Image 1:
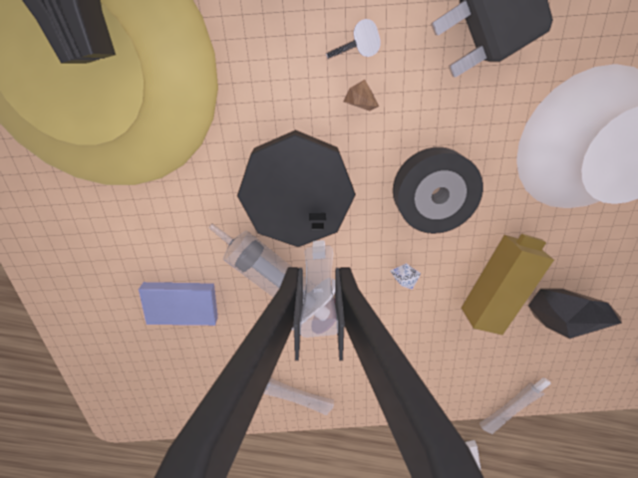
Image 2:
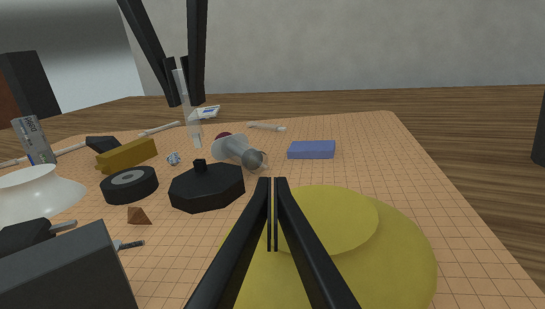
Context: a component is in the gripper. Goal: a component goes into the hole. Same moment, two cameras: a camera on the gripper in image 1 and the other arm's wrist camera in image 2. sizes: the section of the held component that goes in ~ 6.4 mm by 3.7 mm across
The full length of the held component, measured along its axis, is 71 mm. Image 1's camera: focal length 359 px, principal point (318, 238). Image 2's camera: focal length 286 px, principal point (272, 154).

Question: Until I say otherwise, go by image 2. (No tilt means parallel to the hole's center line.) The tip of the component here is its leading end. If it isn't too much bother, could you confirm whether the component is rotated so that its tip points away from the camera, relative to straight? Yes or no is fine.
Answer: Yes

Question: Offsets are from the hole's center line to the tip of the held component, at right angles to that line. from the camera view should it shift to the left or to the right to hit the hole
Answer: to the left

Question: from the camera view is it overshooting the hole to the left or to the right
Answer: to the right

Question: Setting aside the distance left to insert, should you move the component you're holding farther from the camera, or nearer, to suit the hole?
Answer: Nearer

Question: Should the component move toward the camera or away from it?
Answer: toward
